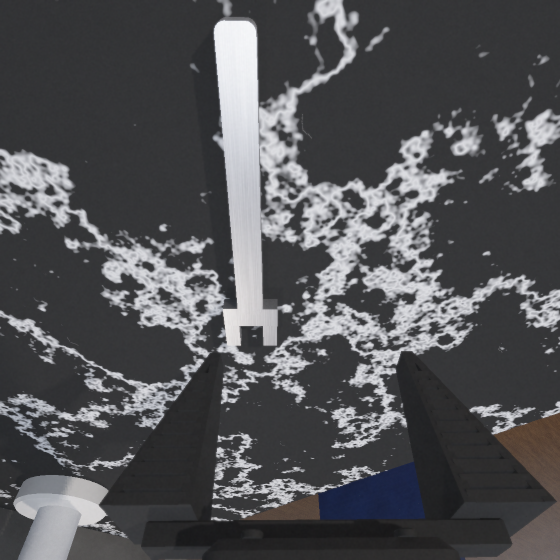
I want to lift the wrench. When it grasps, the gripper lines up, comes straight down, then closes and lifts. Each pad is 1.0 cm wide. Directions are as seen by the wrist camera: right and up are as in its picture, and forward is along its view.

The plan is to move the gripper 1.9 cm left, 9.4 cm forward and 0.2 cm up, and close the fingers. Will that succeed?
Yes

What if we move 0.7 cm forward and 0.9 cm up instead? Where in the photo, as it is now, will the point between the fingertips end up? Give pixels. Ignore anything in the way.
(308, 331)

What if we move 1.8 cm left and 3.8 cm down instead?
(259, 469)

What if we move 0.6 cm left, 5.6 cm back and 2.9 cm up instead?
(301, 279)

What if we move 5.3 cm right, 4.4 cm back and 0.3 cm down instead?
(550, 413)
